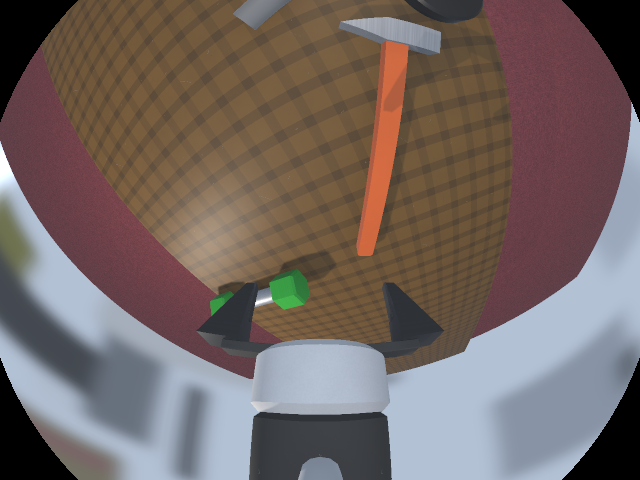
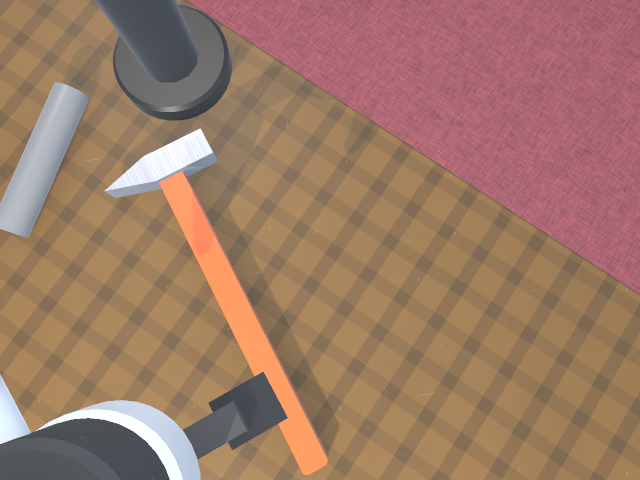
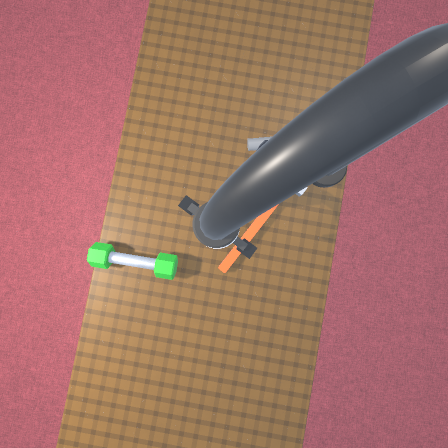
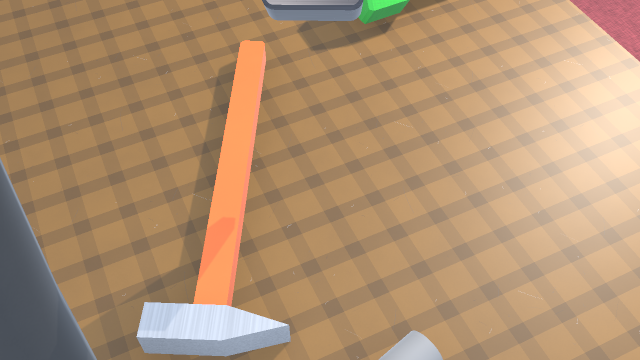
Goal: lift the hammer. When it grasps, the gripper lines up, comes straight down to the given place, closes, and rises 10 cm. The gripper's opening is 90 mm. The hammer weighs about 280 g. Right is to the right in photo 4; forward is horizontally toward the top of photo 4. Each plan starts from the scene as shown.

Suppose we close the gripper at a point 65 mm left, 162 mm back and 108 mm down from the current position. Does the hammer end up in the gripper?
Yes

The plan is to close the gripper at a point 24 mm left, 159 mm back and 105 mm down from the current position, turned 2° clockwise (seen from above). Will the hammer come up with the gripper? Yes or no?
No

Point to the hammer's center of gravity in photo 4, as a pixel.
(208, 298)

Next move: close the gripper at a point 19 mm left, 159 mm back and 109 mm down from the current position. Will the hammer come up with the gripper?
No.

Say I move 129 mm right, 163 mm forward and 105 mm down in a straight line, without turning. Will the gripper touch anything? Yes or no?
Yes

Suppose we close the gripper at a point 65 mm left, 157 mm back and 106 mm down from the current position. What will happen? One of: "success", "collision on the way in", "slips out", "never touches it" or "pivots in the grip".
success

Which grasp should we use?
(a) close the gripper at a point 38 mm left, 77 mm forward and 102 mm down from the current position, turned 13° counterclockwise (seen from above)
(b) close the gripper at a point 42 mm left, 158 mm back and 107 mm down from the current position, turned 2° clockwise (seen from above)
(b)

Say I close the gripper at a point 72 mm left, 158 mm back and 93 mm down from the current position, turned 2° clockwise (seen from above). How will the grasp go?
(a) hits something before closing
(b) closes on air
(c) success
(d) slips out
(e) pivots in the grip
b

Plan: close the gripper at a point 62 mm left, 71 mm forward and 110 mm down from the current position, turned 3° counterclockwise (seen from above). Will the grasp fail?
Yes

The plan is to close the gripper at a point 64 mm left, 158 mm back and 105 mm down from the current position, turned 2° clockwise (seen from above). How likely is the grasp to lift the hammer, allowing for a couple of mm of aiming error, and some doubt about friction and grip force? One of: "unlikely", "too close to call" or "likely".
likely

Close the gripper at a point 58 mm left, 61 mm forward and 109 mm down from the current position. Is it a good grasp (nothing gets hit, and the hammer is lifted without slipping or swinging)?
No.

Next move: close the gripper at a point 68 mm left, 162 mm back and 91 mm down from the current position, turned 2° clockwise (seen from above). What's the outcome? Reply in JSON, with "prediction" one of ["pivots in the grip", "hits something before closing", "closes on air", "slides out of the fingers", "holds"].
{"prediction": "closes on air"}
